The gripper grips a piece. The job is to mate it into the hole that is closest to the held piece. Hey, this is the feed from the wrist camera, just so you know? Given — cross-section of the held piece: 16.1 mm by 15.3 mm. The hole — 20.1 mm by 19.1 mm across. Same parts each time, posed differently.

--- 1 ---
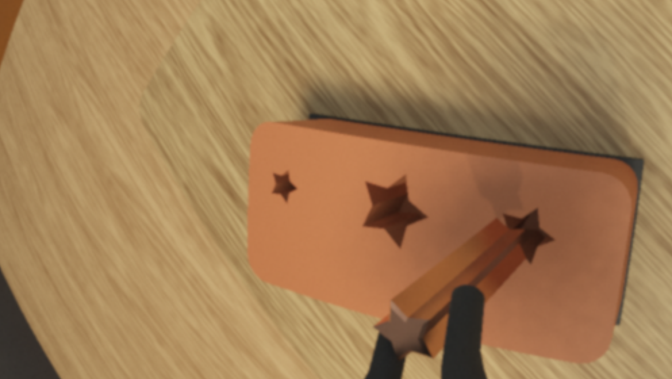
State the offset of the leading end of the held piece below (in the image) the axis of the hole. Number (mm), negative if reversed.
0
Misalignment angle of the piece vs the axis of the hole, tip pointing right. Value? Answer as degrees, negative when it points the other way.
5
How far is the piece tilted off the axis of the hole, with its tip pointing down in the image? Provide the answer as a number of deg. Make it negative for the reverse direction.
-6
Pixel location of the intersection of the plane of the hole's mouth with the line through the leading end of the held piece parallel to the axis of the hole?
(515, 233)

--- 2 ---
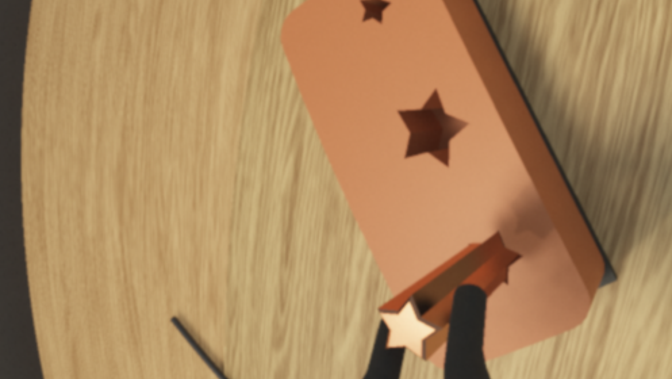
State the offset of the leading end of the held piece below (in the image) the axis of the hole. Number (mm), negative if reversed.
-5
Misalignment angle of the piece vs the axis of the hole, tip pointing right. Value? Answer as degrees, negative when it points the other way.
0
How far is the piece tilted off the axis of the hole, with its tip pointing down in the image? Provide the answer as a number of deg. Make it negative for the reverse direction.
0
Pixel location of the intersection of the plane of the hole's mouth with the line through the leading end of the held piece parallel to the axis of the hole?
(504, 246)

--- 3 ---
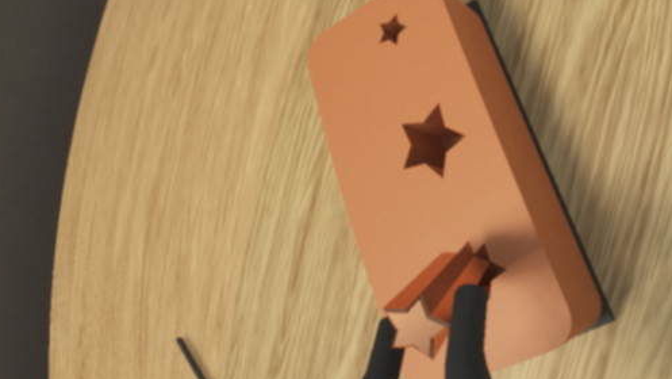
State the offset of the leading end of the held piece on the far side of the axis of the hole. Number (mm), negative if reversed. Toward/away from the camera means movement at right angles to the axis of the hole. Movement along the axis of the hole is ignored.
1
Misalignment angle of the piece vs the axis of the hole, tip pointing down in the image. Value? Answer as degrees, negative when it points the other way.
-12
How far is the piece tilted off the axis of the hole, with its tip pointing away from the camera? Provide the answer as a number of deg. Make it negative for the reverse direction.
15
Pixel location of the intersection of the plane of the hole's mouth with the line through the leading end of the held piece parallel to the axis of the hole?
(475, 263)

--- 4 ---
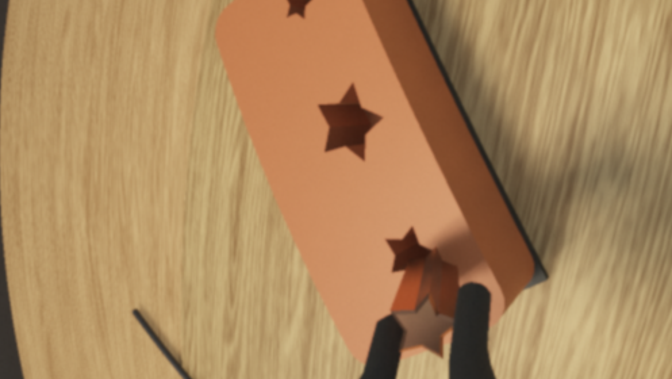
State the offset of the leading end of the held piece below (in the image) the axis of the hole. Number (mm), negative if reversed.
3
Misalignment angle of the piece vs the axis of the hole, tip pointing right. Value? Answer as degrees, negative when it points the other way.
-22
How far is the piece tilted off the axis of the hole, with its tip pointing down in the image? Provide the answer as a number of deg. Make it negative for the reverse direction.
6
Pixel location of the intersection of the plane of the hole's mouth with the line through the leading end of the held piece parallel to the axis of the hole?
(437, 266)

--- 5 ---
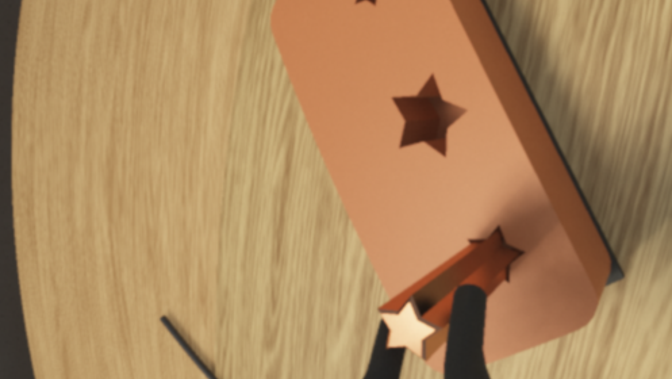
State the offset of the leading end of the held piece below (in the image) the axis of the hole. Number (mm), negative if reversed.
0
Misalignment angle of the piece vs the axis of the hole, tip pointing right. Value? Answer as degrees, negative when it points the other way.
0
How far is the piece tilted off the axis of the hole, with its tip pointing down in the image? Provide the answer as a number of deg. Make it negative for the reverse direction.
0
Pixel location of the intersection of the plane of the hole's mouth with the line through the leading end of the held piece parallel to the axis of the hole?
(494, 255)

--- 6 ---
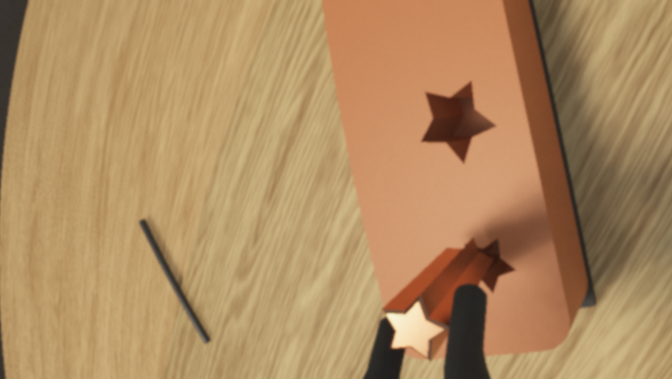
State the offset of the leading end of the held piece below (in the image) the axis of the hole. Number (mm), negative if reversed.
-4
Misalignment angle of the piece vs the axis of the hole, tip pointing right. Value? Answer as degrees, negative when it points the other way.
-9
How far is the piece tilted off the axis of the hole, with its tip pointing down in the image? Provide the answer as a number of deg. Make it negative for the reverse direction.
3
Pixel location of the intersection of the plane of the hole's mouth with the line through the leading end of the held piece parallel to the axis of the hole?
(477, 254)

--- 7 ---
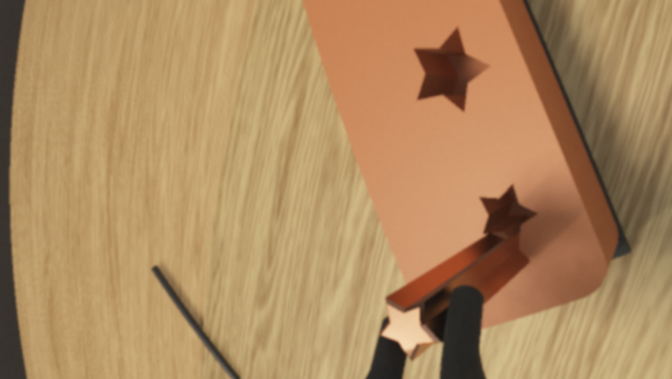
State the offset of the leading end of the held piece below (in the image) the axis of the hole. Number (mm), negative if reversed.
12
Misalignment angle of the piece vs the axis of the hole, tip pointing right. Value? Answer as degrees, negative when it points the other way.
4
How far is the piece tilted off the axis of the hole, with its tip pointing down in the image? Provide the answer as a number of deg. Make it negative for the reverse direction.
-1
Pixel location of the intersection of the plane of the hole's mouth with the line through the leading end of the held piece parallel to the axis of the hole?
(507, 251)

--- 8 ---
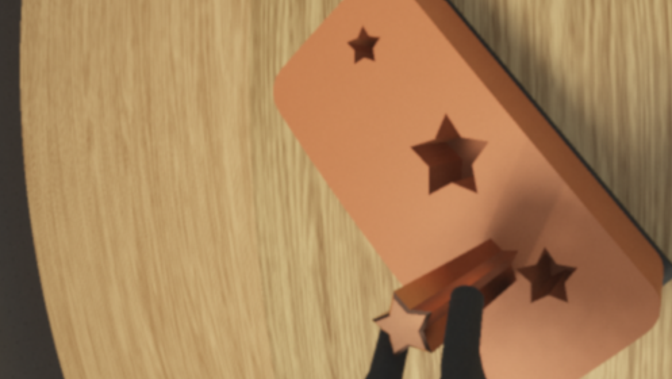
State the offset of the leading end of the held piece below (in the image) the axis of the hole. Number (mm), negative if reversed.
-4
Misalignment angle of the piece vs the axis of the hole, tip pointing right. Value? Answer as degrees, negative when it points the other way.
1
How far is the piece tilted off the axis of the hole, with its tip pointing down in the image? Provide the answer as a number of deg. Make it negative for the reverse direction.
2
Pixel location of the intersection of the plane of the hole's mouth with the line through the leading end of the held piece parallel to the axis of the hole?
(498, 261)
